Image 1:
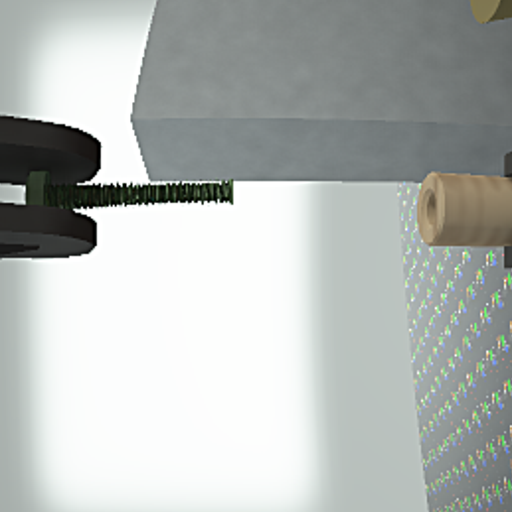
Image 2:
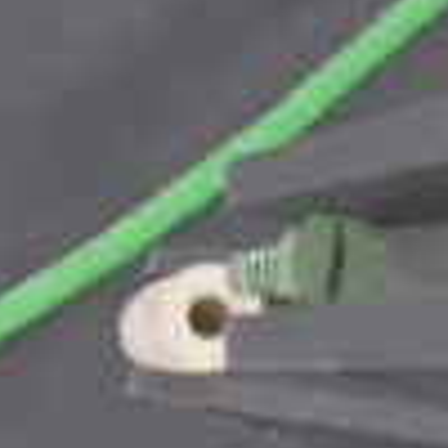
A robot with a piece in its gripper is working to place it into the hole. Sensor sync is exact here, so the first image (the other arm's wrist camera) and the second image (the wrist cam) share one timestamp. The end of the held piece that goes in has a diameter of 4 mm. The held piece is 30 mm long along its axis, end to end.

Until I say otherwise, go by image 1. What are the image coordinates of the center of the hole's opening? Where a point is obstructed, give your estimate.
(428, 209)

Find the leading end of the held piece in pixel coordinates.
(233, 191)

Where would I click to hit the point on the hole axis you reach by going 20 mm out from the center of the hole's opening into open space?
(298, 204)

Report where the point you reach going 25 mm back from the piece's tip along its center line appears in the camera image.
(62, 197)

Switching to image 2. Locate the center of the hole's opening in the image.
(210, 317)

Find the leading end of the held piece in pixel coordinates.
(245, 275)

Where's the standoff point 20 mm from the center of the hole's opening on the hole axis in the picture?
(249, 307)

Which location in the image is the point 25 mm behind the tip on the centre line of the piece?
(318, 266)

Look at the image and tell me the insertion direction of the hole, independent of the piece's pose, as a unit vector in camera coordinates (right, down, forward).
[-0.25, 0.02, 0.97]

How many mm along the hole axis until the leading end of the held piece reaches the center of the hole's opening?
29.3 mm

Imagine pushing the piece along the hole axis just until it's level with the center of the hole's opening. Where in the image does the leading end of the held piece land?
(188, 296)

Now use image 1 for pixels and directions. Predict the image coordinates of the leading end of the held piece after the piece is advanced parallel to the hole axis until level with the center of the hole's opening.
(422, 198)

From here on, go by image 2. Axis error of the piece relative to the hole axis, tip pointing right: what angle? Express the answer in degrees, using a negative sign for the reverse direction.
0

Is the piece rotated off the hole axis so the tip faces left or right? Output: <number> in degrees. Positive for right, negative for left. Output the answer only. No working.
0

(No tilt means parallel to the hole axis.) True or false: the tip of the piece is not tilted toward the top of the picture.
False

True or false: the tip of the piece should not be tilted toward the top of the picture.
True

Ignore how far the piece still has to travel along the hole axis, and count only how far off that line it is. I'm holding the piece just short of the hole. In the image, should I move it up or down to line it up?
down

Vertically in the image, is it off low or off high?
High

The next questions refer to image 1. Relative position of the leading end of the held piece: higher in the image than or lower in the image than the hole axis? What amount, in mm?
higher, 1.6 mm

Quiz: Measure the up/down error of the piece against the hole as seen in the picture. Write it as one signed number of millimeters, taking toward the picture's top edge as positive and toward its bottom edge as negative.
+1.6 mm
